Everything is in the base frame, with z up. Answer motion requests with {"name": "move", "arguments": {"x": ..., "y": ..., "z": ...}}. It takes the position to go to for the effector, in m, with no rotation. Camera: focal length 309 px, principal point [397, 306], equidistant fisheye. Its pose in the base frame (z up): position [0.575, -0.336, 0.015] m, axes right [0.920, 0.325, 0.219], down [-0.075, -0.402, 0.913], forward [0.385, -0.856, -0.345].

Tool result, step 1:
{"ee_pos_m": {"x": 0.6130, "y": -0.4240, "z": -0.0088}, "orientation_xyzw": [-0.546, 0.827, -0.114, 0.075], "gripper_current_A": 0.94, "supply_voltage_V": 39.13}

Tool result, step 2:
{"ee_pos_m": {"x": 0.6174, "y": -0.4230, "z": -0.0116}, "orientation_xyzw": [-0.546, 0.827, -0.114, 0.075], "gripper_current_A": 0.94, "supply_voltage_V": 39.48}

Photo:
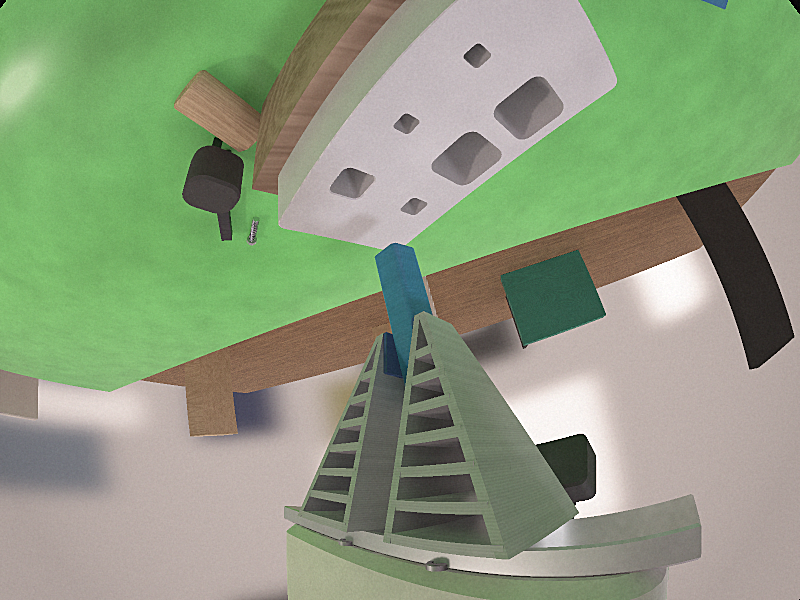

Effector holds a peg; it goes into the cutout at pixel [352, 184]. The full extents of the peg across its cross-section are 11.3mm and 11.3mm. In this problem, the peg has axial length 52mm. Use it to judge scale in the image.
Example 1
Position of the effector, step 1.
{"x": 0.6130, "y": -0.4240, "z": -0.0088}
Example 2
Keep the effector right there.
{"name": "move", "arguments": {"x": 0.6174, "y": -0.4230, "z": -0.0116}}
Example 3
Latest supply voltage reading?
39.48 V
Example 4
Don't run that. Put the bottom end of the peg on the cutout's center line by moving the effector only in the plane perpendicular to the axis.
{"name": "move", "arguments": {"x": 0.6021, "y": -0.4098, "z": -0.0116}}
